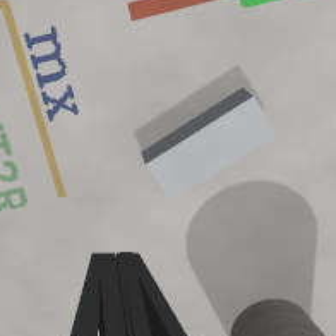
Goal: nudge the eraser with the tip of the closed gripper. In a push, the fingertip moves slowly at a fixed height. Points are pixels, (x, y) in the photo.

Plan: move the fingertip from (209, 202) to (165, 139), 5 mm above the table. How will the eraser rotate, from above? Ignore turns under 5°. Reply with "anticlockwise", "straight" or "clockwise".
clockwise
